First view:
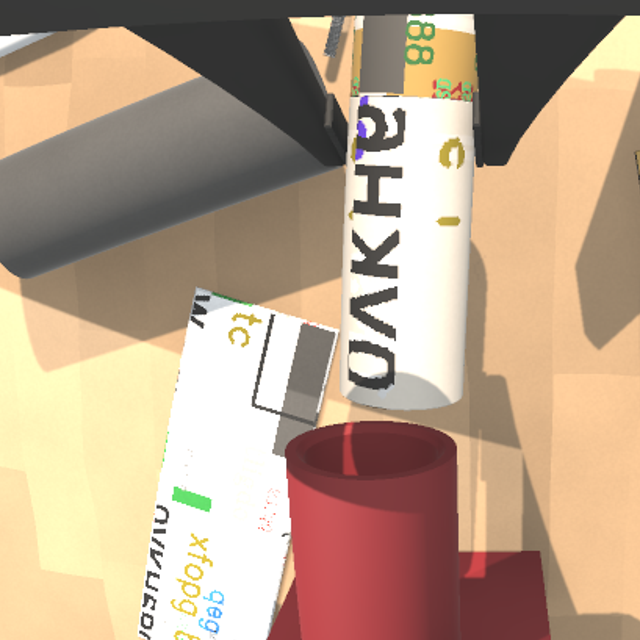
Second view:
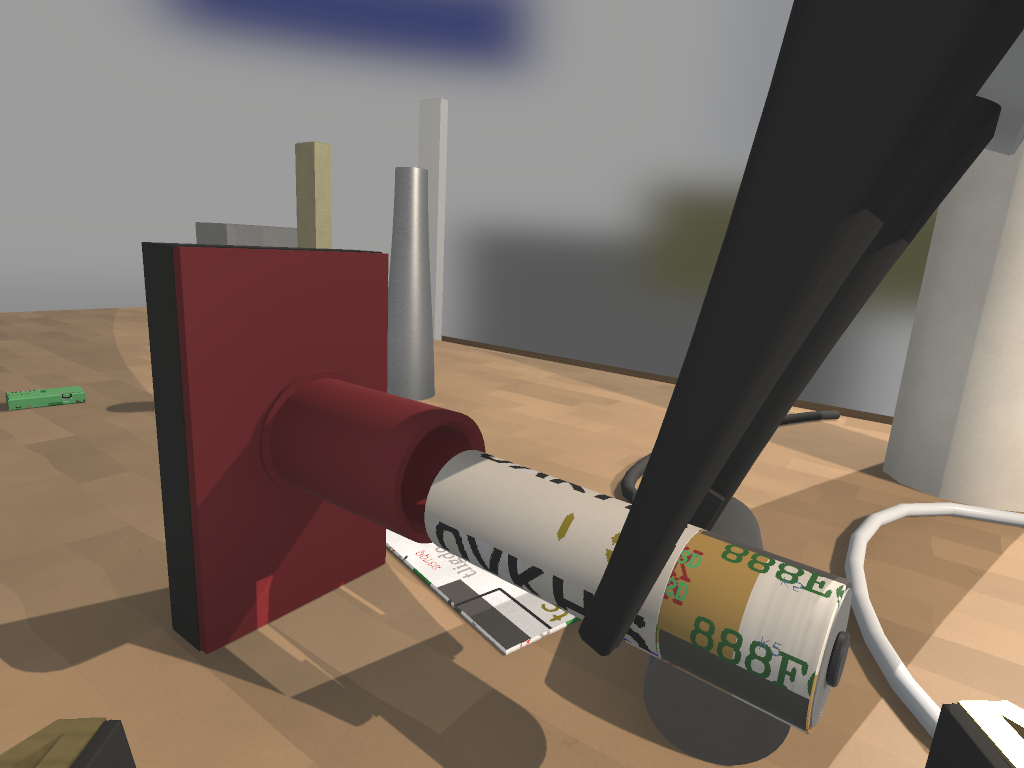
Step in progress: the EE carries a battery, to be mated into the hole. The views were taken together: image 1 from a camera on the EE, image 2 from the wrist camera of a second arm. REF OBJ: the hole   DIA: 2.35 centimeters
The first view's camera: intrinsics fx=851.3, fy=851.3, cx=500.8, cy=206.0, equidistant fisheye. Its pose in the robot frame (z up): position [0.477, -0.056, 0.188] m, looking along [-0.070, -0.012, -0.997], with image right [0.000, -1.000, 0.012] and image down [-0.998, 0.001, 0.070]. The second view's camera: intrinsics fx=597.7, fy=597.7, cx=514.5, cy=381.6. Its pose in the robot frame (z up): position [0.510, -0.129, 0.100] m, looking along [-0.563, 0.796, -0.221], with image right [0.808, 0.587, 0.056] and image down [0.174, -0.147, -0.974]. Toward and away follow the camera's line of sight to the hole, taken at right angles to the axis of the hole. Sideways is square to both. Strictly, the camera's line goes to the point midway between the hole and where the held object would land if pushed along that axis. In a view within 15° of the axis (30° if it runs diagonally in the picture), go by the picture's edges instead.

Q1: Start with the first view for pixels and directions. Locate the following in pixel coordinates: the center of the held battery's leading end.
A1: (401, 393)

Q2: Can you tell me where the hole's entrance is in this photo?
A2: (370, 447)

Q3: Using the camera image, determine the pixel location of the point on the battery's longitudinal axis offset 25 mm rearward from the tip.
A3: (406, 247)

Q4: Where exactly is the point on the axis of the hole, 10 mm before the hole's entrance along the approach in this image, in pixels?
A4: (368, 392)

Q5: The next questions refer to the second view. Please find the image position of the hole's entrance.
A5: (443, 477)

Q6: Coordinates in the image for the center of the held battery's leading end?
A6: (461, 498)

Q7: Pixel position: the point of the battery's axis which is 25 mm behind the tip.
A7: (560, 540)

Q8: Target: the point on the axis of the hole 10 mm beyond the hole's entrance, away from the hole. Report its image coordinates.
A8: (478, 490)

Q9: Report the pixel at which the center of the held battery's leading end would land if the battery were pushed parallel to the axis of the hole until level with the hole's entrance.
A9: (426, 485)

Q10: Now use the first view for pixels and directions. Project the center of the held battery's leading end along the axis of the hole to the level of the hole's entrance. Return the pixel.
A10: (402, 448)

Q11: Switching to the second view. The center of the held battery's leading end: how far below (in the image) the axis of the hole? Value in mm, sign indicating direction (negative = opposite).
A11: 2.9

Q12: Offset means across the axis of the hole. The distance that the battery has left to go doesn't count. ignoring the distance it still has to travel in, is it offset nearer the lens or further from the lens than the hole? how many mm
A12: nearer the lens, 4.8 mm

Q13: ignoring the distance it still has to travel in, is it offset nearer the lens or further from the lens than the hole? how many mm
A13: nearer the lens, 4.8 mm

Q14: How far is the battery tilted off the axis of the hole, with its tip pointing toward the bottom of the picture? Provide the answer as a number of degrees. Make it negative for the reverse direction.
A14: -2

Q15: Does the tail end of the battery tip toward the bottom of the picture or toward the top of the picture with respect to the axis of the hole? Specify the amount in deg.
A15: 2 degrees down

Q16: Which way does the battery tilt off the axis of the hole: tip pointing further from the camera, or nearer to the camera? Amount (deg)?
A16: 3 degrees further

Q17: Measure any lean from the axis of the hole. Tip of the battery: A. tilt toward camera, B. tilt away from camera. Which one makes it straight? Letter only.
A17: A
